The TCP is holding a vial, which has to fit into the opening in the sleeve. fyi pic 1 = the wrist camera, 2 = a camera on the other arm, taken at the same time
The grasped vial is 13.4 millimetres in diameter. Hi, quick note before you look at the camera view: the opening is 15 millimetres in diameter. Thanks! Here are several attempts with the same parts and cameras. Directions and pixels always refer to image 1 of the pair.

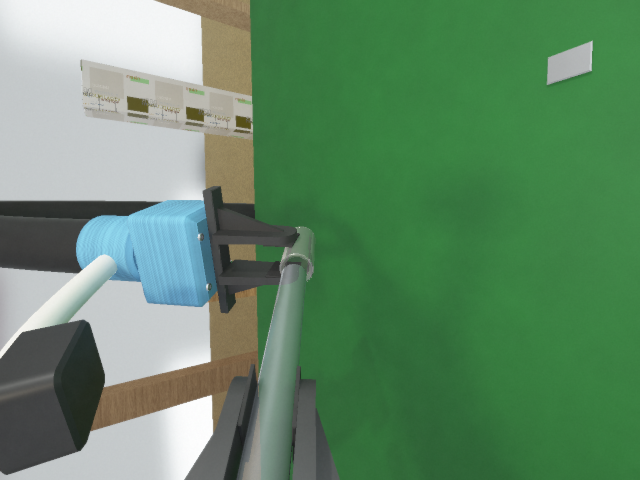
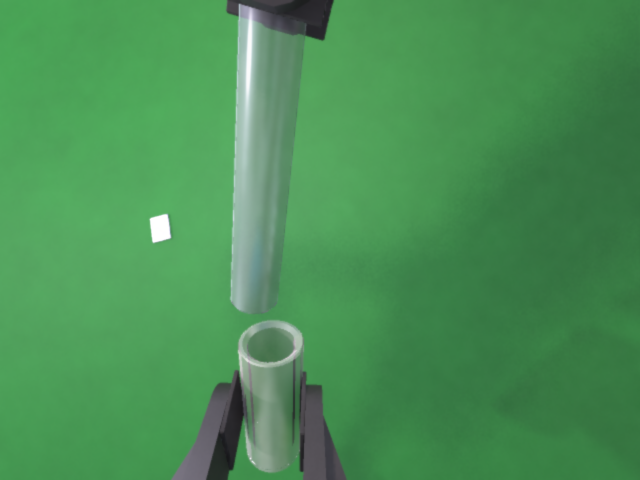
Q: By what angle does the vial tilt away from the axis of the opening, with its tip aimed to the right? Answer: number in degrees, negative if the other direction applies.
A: -1

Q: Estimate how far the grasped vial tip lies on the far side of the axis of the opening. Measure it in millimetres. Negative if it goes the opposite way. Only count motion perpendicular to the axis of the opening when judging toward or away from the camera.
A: -4.6

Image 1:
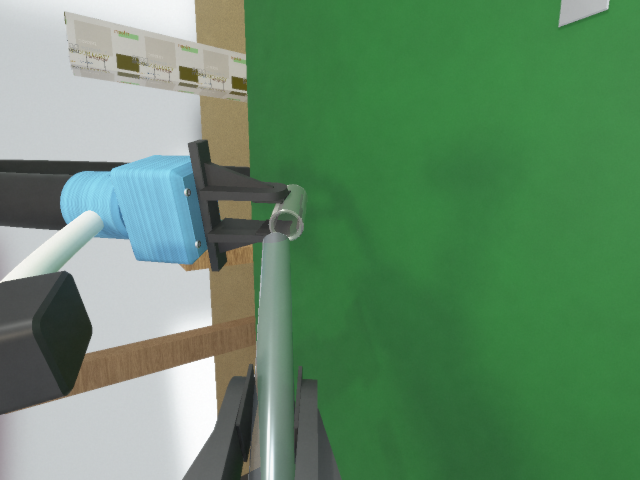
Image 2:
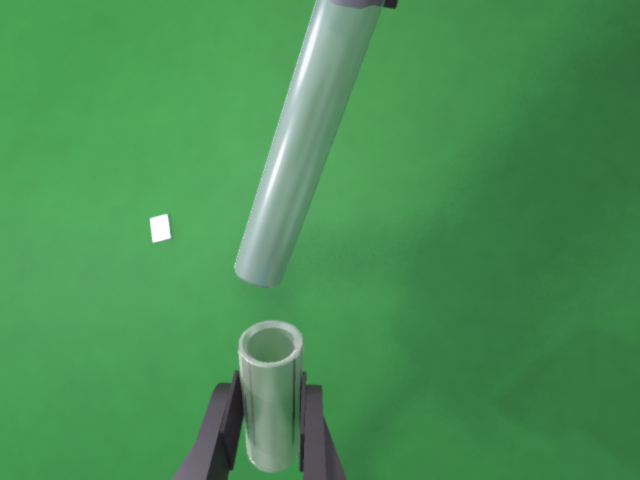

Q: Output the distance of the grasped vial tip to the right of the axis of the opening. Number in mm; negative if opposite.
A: -2.8

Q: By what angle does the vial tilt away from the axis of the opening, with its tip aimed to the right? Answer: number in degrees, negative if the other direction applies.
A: -11

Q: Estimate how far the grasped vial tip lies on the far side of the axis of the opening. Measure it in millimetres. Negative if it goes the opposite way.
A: -2.2
